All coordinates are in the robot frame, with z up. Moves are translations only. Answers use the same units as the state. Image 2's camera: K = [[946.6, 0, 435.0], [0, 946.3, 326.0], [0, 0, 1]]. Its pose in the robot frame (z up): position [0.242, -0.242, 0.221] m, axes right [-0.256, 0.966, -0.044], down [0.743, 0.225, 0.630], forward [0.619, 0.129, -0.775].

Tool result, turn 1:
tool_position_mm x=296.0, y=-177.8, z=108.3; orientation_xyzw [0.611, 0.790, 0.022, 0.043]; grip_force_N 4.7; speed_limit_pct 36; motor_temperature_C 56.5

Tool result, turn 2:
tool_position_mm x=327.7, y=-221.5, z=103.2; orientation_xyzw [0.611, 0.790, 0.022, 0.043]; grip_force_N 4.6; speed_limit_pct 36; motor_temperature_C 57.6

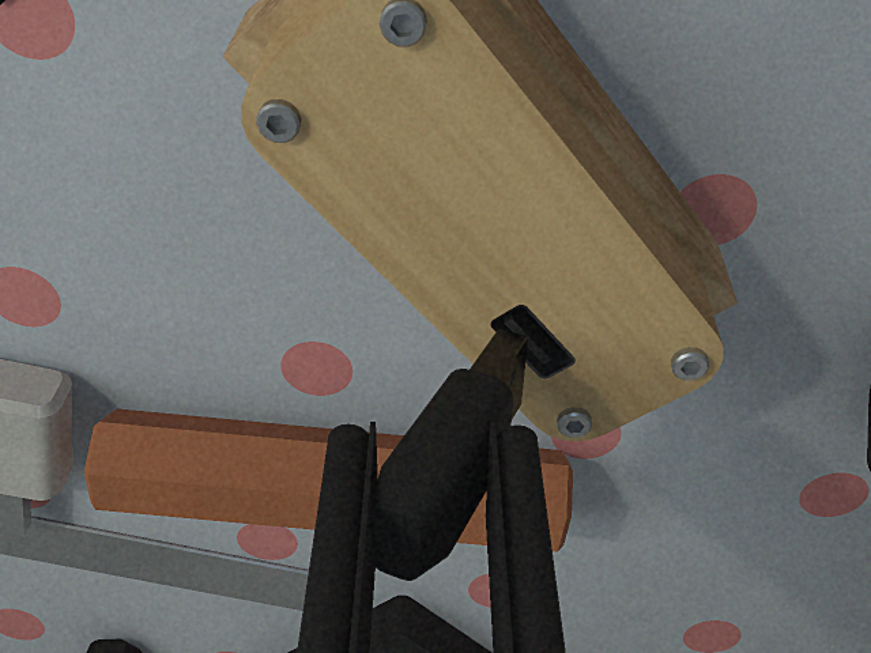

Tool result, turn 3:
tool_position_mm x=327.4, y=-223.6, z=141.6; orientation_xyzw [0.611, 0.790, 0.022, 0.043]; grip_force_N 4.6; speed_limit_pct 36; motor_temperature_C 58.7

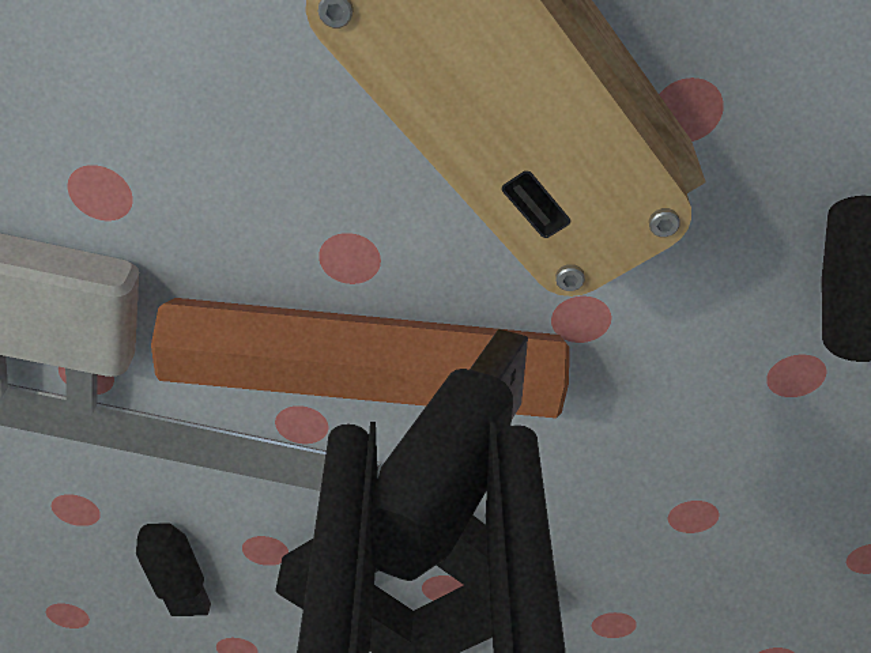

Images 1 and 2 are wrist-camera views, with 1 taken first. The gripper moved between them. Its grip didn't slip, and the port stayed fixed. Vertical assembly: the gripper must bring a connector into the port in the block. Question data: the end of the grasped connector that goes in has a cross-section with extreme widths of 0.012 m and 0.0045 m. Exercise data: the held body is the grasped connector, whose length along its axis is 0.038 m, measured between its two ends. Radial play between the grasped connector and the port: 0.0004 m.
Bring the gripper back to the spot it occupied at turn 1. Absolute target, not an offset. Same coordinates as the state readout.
x=296.0, y=-177.8, z=108.3
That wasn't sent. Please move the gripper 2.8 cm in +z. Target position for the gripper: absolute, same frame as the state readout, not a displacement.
x=327.4, y=-223.6, z=169.6
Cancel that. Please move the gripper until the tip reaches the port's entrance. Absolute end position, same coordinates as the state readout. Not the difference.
x=324.7, y=-218.9, z=100.4
